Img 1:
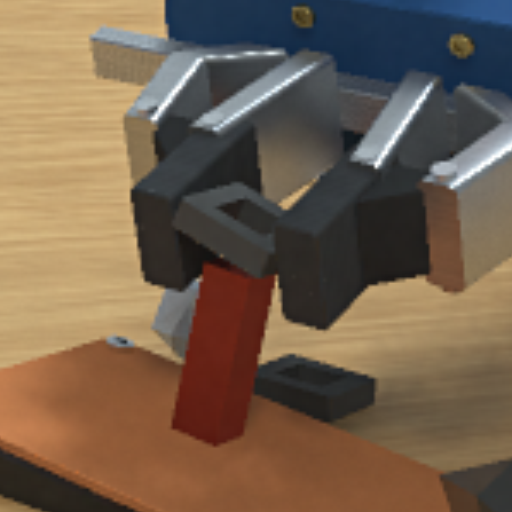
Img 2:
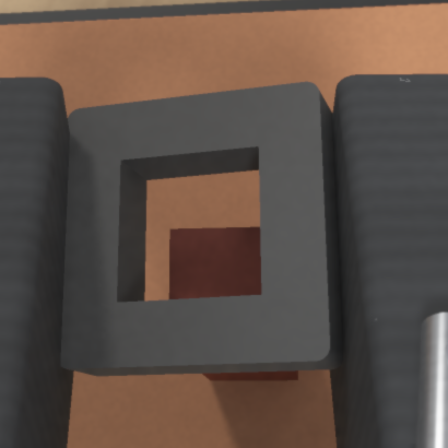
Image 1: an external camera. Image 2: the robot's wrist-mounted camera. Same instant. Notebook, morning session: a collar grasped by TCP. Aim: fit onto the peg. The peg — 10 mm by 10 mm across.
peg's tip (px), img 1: x=241, y=266
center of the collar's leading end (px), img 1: x=243, y=243
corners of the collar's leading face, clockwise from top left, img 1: x=169, y=225, x=228, y=208, x=316, y=262, x=258, y=280
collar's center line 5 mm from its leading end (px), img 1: x=252, y=220
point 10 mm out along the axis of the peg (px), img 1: x=251, y=216
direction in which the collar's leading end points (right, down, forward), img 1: [-0.25, 0.87, 0.41]
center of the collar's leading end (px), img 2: x=211, y=241
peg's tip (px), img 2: x=228, y=285
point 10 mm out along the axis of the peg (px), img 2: x=216, y=263
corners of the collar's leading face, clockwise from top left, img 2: x=96, y=132, x=333, y=106, x=346, y=369, x=87, y=377
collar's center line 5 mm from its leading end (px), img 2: x=191, y=226
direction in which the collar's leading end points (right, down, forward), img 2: [0.32, 0.32, 0.89]
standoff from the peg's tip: 5.4 mm
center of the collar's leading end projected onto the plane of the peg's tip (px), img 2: x=217, y=254
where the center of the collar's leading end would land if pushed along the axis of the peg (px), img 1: x=237, y=270
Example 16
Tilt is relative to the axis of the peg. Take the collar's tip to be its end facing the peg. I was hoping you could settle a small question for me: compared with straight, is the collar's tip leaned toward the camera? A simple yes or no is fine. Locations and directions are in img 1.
No
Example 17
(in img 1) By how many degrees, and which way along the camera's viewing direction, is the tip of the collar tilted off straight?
6.3° away from the camera
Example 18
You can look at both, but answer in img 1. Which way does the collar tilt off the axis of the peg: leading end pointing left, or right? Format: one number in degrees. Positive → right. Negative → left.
-9.6
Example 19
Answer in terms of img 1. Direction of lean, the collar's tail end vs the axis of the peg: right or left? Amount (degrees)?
right, 9.6 degrees
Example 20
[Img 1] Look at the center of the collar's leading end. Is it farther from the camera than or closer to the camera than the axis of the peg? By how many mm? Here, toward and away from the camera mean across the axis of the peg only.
closer, 2.8 mm
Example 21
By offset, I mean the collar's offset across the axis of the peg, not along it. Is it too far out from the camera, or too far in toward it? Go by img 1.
Too far in toward the camera, 2.8 mm.
